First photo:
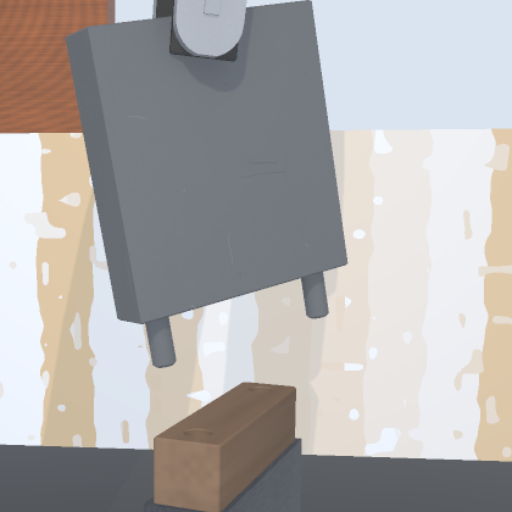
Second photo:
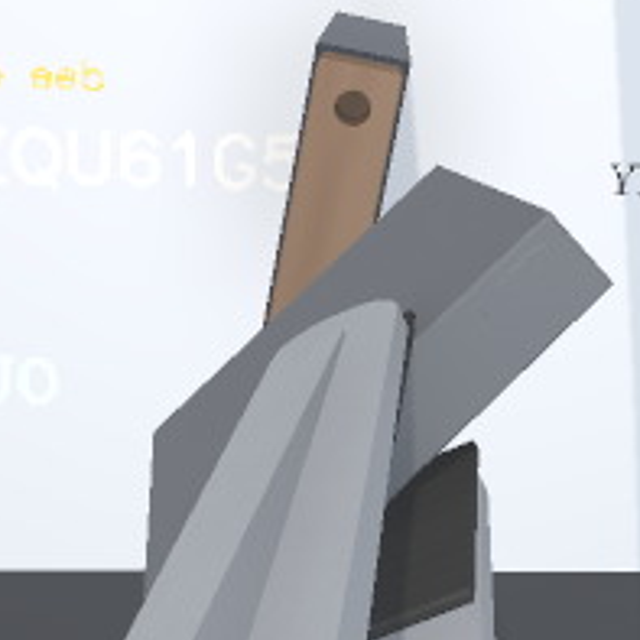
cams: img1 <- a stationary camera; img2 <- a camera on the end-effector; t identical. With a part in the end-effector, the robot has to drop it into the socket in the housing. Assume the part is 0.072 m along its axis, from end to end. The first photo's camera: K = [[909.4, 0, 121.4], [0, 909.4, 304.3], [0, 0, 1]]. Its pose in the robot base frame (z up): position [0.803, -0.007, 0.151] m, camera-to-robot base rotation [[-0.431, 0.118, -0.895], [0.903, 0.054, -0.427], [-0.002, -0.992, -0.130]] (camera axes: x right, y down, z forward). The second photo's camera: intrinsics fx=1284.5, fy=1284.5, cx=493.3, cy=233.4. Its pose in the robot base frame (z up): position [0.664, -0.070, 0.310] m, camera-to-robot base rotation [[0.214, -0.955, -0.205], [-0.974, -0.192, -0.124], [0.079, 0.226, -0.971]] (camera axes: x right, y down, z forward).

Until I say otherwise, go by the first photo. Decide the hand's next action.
Swing the part's back end 10 deg right and 4 deg away from the camera, pivoting on its leading end. Turn it 36 deg counterclockwise, as seen from its back end. Move the part 2.5 mm left and 7.8 mm towards the camera. Then slide it straight in.
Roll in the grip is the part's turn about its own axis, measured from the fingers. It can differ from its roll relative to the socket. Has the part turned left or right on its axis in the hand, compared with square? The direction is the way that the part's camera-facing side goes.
right
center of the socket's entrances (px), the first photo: [232, 408]
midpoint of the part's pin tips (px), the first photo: [244, 339]
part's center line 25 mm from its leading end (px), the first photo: [227, 231]
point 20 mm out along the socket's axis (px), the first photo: [234, 319]
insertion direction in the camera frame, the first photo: [0.00, 0.99, 0.13]
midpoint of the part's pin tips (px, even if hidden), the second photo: [313, 306]
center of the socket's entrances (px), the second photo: [327, 235]
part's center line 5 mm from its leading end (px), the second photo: [317, 312]
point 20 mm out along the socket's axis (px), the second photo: [321, 266]
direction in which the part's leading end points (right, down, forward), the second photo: [-0.24, -0.13, 0.96]
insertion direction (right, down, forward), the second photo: [-0.08, -0.23, 0.97]
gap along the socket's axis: 14.3 mm
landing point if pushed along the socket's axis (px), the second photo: [318, 282]
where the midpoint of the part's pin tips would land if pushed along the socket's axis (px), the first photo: [244, 401]
